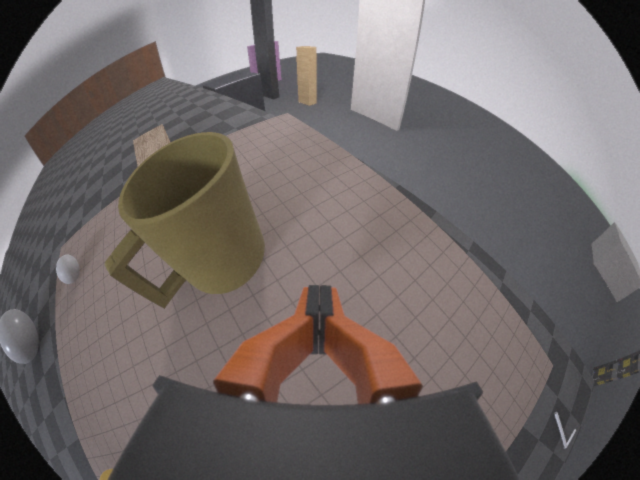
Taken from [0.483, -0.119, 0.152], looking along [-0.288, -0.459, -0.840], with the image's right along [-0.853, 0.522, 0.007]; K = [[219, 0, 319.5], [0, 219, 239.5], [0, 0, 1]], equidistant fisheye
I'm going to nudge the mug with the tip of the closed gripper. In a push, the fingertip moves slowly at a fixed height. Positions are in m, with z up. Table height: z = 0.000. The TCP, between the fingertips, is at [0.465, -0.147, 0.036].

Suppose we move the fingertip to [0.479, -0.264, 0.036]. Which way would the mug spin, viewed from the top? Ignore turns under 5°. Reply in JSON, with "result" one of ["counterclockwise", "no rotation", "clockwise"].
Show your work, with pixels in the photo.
The push goes from [319, 304] to [230, 187].
In the photo, it goes mostly up.
The center of mass is at [197, 230].
The push's line passes right of the center of mass.
Pushing up, right of the center of mass, turns it counterclockwise.
Answer: {"result": "counterclockwise"}

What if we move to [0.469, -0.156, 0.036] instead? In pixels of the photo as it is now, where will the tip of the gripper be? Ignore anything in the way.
[305, 295]

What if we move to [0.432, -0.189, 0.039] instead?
[329, 223]
